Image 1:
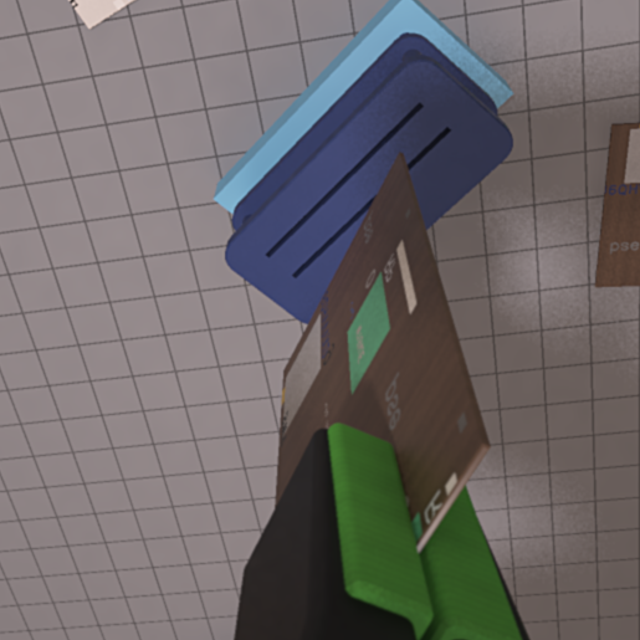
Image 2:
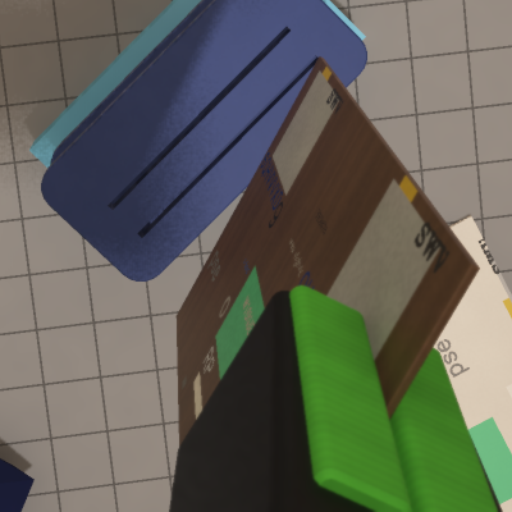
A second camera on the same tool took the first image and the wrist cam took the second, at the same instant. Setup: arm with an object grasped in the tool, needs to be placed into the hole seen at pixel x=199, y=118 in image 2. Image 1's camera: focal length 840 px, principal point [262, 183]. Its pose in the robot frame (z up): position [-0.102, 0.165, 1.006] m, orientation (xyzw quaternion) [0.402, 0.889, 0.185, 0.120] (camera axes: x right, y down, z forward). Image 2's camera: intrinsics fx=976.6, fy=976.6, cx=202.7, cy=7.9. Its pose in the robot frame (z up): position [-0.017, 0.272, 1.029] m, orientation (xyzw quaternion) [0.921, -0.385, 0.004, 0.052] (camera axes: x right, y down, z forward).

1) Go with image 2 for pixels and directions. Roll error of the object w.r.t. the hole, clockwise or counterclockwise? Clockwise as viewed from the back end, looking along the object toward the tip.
Counterclockwise

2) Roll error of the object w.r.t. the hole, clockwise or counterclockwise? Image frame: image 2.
Counterclockwise

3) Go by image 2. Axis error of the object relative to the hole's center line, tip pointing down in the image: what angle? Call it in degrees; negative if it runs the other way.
-4

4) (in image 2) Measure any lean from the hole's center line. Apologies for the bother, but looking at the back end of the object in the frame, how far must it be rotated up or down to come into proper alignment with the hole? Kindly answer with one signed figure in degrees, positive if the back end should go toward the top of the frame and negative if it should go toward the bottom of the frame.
+4°

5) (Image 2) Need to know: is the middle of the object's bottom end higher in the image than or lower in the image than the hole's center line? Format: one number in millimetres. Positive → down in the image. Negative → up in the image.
5

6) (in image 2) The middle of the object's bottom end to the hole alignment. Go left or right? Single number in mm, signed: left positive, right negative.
7

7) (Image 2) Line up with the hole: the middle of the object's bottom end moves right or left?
Left
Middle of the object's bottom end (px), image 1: [340, 267]
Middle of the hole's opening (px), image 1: [367, 206]
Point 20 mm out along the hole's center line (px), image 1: [372, 246]
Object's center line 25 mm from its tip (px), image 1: [344, 332]
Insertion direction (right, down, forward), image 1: [0.06, -0.43, 0.90]
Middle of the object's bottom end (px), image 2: [248, 189]
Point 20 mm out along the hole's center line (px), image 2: [203, 139]
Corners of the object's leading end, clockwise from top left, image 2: [315, 62], [320, 65], [184, 310], [179, 308]
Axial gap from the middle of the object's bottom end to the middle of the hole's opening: 37 mm
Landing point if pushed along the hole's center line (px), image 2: [232, 141]
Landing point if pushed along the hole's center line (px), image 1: [337, 188]

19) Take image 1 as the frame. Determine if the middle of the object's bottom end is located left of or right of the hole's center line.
Left
